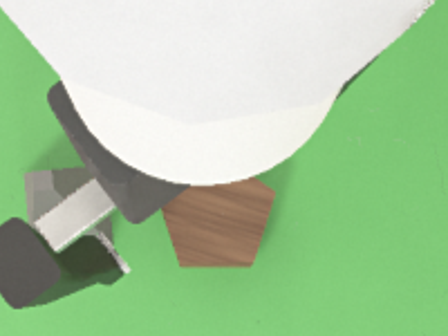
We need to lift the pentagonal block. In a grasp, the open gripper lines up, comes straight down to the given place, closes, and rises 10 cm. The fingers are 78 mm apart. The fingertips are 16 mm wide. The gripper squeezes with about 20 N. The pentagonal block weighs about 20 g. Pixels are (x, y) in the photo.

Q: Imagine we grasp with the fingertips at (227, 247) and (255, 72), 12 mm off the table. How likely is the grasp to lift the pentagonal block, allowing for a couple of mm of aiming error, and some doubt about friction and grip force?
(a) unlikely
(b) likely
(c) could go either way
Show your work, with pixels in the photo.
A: Way in: a finger hits the pentagonal block at (244, 249).
Answer: a
